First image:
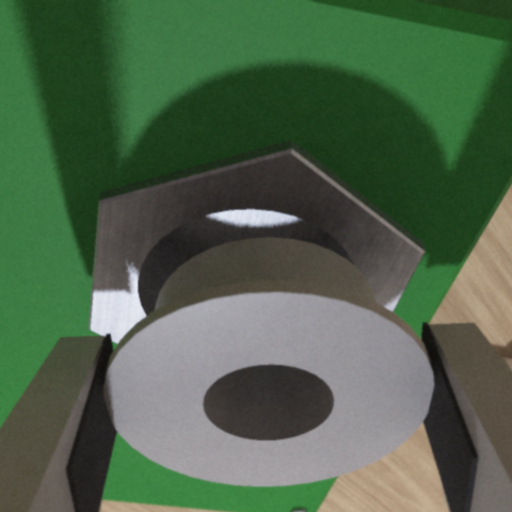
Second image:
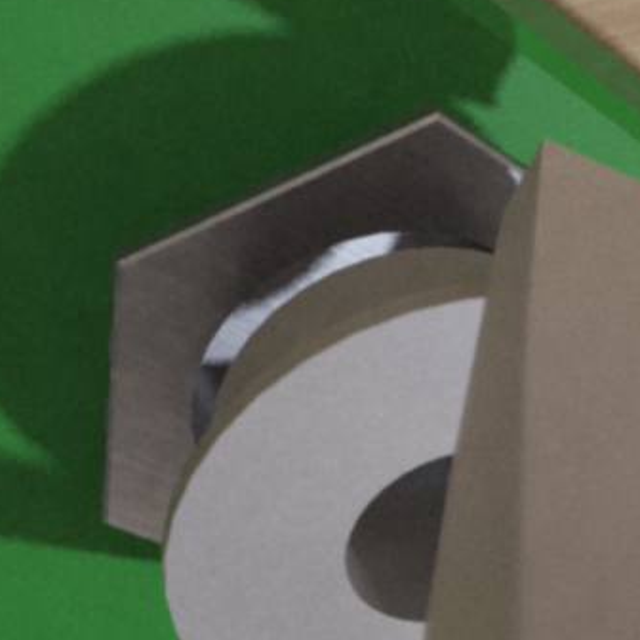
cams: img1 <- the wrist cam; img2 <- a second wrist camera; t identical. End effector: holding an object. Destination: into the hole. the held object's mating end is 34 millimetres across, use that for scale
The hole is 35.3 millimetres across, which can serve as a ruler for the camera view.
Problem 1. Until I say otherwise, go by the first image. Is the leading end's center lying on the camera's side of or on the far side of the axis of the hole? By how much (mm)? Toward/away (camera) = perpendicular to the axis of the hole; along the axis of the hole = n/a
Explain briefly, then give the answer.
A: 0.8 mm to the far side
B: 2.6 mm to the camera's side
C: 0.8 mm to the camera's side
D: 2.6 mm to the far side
The first image: leading end at [265, 319], hole at [247, 294]
The second image: leading end at [405, 413], hole at [382, 396]
Let g be the gap along the axis, d the offset away from the first image's camera, and s the offset to the right in the first image
s ≈ 2.7 mm
In the first image it looks 3.9 mm out along the axis: 0.73 g + 0.68 d - 0.01 s = 3.9
In the second image it looks 1.3 mm across the axis (right is positive): 0.73 d + 0.69 s = 1.3
Solving: g = 6.1 mm, d = -0.8 mm
Answer: C
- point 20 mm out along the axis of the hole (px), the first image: [248, 395]
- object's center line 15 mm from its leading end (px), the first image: [268, 398]
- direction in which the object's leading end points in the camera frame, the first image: [-0.01, -0.75, 0.66]
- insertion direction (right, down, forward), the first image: [0.00, -0.75, 0.66]
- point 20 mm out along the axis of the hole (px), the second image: [443, 547]
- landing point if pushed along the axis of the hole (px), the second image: [387, 371]
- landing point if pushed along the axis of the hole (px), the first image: [264, 290]
